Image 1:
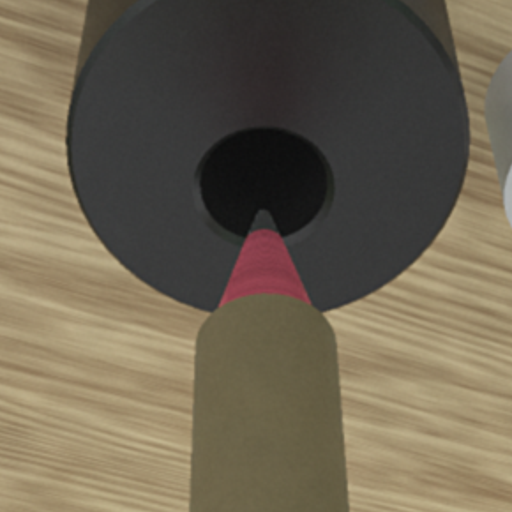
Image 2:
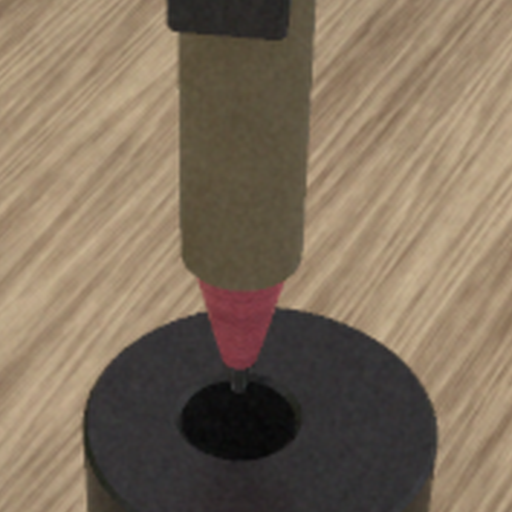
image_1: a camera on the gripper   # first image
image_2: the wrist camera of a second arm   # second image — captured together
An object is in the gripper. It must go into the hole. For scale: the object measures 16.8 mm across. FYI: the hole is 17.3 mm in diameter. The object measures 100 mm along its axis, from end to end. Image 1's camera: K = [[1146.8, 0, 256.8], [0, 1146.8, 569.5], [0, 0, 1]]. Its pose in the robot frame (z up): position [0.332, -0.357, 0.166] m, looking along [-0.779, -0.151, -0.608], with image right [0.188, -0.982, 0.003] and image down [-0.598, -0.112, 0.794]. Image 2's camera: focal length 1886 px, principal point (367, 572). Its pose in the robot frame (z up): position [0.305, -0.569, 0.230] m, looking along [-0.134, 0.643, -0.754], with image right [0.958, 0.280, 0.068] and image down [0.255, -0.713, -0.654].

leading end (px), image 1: (263, 215)
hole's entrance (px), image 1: (263, 191)
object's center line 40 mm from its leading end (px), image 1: (267, 433)
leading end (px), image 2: (238, 389)
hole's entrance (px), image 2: (238, 415)
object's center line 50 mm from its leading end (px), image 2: (244, 106)
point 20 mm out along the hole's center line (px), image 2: (240, 314)
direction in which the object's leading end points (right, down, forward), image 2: [-0.07, 0.65, 0.76]
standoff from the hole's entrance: 5 mm
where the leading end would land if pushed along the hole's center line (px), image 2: (238, 414)
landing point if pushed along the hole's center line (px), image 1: (263, 191)
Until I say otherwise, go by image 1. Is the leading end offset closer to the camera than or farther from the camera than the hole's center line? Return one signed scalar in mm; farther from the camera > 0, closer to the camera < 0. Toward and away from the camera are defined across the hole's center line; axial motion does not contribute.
0
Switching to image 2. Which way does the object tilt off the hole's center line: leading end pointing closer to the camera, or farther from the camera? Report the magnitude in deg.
farther, 0.4°
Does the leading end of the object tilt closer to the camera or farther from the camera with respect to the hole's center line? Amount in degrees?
farther, 0.4°
